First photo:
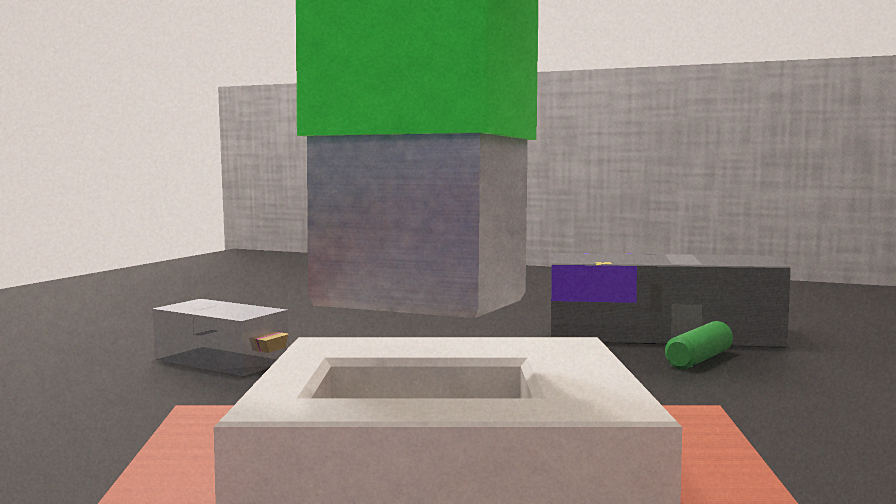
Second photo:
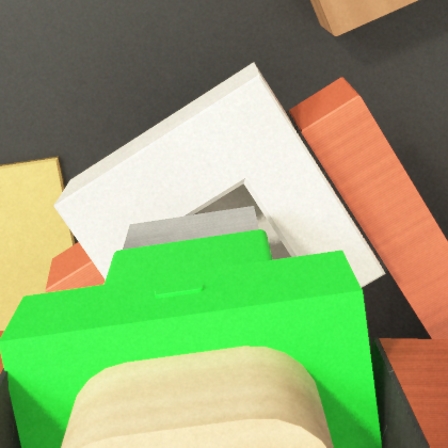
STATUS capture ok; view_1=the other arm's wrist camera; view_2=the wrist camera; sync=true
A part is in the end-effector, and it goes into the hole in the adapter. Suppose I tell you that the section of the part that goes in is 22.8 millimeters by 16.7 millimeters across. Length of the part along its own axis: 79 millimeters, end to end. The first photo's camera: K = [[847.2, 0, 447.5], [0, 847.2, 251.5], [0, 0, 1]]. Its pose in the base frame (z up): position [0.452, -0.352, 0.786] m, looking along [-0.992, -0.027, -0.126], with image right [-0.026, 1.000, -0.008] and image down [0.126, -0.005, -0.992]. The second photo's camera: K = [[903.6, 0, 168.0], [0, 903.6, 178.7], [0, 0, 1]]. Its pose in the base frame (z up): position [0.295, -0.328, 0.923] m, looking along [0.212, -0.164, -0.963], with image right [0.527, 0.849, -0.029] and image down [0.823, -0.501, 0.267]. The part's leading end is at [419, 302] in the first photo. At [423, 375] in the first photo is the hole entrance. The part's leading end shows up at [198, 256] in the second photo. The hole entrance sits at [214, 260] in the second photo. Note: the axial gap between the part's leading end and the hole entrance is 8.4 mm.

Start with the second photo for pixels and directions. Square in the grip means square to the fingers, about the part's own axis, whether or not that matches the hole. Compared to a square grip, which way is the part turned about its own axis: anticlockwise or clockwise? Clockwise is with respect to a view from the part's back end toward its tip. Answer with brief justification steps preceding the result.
Across its tip, its midline runs from [141, 264] to [257, 248]
Square in the fingers, that would run from [140, 255] to [257, 257]
So it's rolled about 10° anticlockwise
So: Anticlockwise
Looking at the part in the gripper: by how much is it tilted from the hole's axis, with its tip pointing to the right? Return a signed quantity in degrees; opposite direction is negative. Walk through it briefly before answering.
Tip at [198, 256]
50 mm back along its center line: [196, 375]
If it were straight, that would be at [194, 376]
The difference has a component of 2.2 px to the right
At about 7.67 px/mm, that's 2.2 / 7.67 = 0.3 mm
Its back end leans asin(0.3 / 50) = 0° that way
So: 0
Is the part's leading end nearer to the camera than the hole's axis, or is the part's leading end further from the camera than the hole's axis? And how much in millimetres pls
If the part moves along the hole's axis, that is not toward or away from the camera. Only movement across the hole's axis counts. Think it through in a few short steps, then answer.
The second photo: tip at [198, 256], hole at [214, 260]
The first photo: tip at [419, 302], hole at [423, 375]
Let g be the gap along the axis, d the offset away from the second photo's camera, and s the offset to the right in the second photo
s ≈ -3.0 mm
In the second photo it looks -0.8 mm out along the axis: 0.32 g + 0.95 d + 0.03 s = -0.8
In the first photo it looks 9.3 mm out along the axis: 0.97 g - 0.19 d - 0.13 s = 9.3
Solving: g = 8.5 mm, d = -3.6 mm
So: Nearer, 3.6 mm
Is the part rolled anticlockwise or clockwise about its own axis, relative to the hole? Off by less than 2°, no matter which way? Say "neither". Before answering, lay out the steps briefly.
Across its tip, its midline runs from [141, 264] to [257, 248]
Matched to the hole, that would run from [149, 286] to [248, 226]
So it's rolled about 24° clockwise
So: Clockwise
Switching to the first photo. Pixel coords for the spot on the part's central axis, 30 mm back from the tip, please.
[420, 64]
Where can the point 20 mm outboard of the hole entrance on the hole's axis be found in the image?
[423, 213]
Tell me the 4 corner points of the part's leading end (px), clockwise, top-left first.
[313, 305], [375, 290], [520, 300], [475, 318]
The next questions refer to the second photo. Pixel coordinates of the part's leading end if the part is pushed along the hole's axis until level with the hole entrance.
[199, 242]
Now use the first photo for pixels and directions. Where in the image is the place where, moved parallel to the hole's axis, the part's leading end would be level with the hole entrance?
[419, 367]
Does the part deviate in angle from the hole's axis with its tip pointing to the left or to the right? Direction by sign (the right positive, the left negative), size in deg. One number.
0
